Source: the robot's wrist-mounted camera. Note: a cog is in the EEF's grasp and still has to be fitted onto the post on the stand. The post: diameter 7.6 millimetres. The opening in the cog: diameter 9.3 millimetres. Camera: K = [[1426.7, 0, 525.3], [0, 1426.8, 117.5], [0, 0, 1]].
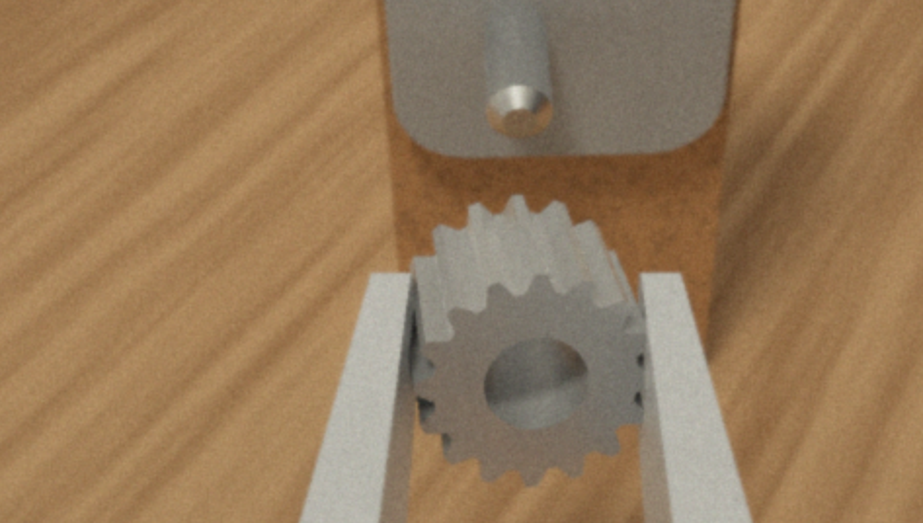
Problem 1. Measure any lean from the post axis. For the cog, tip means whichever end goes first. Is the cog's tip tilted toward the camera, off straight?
No.
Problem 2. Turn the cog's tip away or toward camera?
toward
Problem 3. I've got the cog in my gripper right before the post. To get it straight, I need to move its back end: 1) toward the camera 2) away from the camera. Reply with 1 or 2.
2
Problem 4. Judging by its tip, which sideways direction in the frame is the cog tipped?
Left
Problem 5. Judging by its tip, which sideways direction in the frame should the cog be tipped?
Right
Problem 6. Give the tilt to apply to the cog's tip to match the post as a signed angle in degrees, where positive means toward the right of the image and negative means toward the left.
+6.4°
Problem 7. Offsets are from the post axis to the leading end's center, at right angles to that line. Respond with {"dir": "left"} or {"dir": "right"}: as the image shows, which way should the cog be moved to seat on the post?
{"dir": "right"}
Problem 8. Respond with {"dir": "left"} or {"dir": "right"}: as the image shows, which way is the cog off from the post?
{"dir": "left"}
